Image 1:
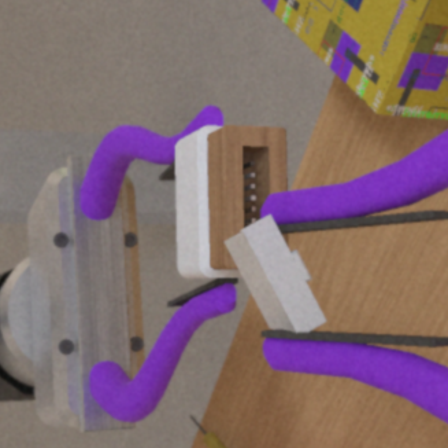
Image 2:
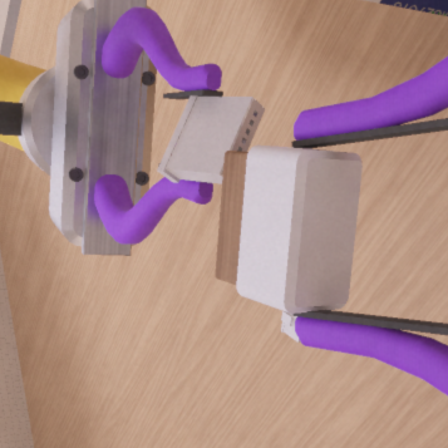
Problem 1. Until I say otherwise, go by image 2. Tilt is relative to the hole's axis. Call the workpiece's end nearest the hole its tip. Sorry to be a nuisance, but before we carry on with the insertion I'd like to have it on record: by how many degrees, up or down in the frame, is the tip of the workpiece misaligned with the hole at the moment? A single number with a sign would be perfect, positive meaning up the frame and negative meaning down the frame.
+2°
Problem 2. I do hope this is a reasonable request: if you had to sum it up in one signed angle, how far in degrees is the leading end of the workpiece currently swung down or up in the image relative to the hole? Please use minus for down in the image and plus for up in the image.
+2°
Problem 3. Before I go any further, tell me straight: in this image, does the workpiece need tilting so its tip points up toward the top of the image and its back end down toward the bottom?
No
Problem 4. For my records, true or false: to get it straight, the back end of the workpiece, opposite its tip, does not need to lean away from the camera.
False
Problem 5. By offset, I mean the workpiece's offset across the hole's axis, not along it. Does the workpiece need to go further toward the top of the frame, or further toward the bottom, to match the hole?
Further toward the bottom
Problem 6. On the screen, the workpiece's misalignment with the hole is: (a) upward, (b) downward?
(a) upward
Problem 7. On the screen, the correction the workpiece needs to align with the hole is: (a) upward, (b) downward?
(b) downward
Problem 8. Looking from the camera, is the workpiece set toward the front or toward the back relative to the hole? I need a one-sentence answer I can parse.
It is set toward the front.
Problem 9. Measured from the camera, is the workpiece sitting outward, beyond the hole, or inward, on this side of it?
Inward
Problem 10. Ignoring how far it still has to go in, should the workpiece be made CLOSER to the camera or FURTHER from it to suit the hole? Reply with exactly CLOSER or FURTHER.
FURTHER
